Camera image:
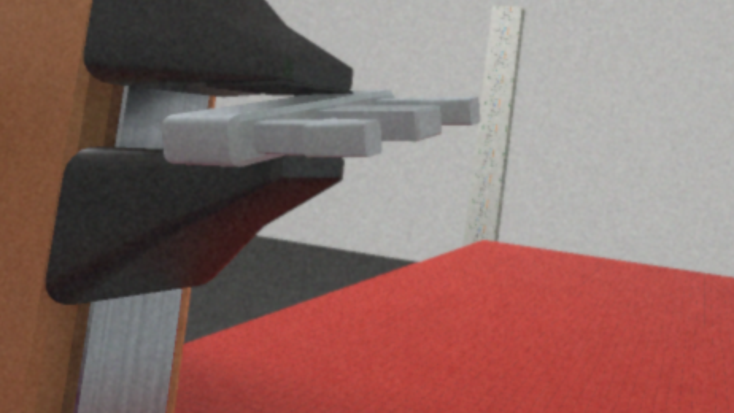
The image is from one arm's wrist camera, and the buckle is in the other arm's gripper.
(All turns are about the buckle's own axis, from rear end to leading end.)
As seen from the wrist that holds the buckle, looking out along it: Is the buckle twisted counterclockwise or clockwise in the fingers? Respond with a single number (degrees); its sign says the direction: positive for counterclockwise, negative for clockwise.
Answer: -13.6
